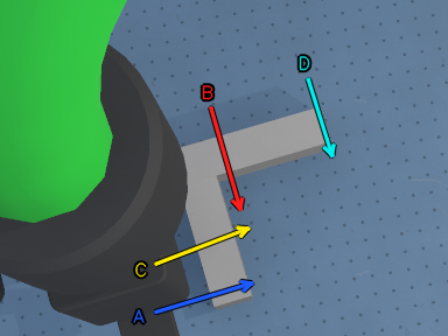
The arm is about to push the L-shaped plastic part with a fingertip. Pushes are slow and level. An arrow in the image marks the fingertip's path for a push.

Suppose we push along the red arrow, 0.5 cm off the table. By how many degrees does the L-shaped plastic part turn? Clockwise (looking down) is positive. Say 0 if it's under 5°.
0
